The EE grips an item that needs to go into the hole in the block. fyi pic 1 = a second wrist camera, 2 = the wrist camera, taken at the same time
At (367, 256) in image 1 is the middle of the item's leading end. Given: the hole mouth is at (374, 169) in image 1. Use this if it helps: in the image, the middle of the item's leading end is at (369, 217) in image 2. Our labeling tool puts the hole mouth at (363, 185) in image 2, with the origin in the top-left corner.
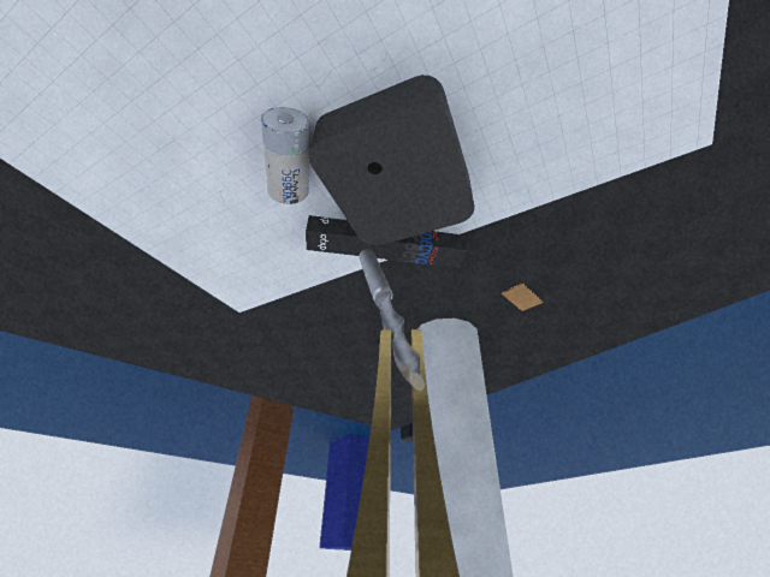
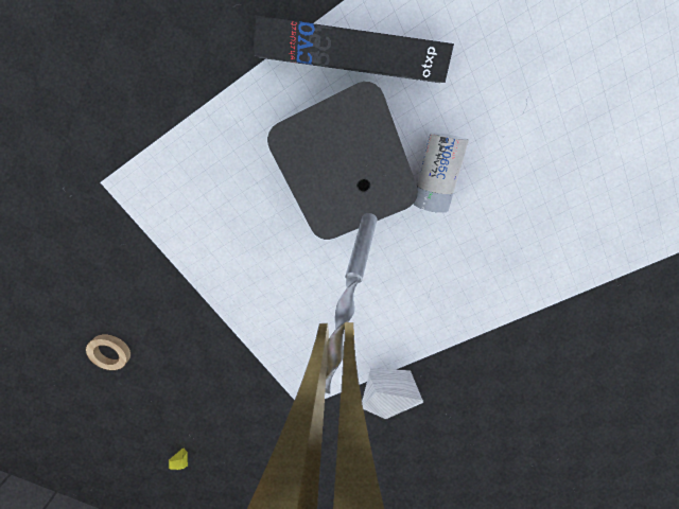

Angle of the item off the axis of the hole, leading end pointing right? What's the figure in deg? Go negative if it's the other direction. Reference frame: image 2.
12

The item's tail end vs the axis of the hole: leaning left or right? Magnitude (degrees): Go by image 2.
Left, 12°

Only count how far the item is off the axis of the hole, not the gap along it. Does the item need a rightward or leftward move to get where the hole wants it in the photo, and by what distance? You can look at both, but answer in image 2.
Leftward, 1.3 mm

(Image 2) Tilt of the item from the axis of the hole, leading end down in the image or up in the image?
Up

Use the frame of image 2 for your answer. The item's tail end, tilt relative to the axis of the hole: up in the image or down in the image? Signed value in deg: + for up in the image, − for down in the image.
-24
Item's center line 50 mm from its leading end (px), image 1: (389, 312)
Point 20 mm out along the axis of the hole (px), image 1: (373, 192)
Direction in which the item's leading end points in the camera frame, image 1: [-0.20, -0.47, 0.86]
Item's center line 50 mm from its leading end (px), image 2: (347, 301)
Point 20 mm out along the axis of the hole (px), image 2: (364, 193)
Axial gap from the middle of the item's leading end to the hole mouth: 65.5 mm
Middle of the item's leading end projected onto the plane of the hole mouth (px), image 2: (365, 185)
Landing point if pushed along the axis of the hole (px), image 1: (372, 169)
